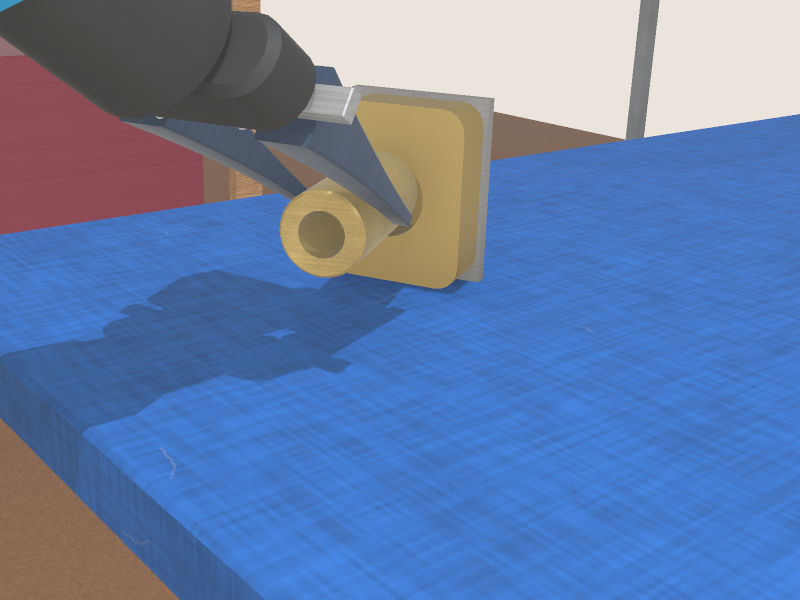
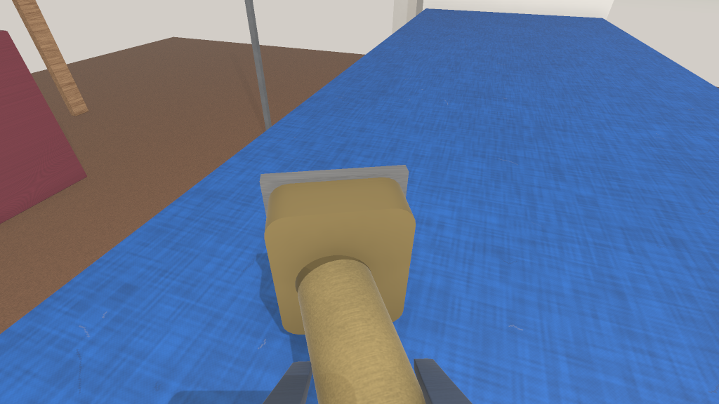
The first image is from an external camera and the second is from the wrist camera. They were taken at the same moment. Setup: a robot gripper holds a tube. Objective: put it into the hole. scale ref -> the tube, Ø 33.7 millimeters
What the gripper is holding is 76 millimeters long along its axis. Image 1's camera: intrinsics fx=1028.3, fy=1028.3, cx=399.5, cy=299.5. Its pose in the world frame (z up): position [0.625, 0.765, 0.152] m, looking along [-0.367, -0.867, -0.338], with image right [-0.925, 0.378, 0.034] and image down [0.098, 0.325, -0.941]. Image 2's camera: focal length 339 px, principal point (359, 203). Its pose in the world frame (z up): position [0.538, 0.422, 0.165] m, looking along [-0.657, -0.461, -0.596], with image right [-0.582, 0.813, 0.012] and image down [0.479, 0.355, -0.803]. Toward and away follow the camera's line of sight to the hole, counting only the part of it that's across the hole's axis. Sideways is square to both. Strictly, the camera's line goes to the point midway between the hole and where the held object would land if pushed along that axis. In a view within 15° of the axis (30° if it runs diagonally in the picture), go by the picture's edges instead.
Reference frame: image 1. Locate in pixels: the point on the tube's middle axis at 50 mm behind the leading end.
(343, 217)
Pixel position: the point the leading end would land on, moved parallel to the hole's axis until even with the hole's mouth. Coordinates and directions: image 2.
(334, 275)
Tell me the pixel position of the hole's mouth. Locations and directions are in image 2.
(334, 282)
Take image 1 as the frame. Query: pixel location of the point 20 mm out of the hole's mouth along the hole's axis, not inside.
(365, 206)
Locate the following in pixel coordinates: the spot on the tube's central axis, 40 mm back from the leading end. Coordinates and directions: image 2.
(362, 373)
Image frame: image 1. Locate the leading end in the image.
(380, 189)
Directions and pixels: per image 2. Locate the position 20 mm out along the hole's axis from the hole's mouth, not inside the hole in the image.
(338, 319)
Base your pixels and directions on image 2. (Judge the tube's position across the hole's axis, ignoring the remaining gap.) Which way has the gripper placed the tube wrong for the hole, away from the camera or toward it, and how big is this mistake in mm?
Toward the camera, 4.7 mm.
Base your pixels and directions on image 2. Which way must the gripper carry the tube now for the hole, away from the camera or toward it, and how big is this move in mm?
Away from the camera, 4.7 mm.
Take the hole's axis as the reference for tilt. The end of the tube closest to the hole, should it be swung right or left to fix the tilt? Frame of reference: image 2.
It should be swung right.
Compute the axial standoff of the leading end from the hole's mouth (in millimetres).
6.6 mm
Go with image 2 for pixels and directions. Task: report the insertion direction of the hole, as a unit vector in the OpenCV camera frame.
[-0.14, -0.59, 0.79]
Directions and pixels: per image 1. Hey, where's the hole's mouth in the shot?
(385, 197)
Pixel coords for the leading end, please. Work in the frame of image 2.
(335, 287)
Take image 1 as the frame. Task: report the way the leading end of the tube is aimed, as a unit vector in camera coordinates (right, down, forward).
[0.27, -0.31, 0.91]
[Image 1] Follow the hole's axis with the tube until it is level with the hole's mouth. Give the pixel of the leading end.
(386, 186)
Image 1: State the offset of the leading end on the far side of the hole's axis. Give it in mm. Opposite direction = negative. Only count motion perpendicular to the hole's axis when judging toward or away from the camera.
-2.7
